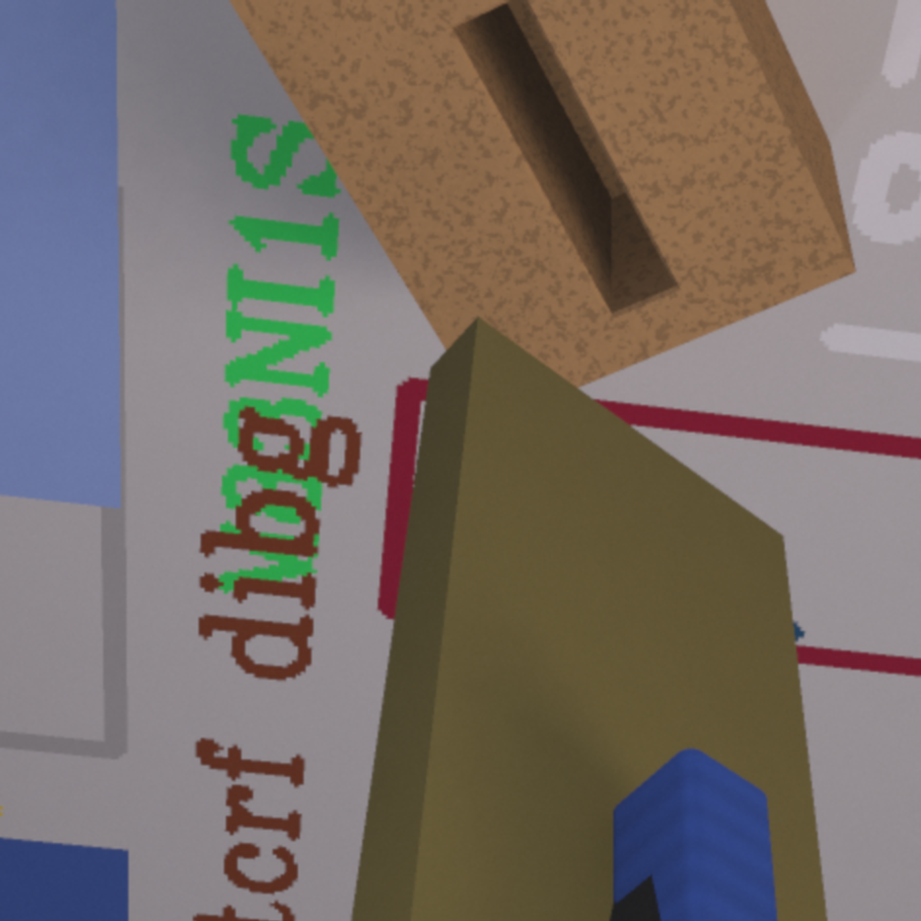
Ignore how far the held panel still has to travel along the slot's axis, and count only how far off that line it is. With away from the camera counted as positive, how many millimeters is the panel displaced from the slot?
6 mm

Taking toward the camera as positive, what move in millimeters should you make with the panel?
6 mm

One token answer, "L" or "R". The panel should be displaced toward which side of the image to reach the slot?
L

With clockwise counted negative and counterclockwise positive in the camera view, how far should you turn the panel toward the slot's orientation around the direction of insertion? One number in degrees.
-24°
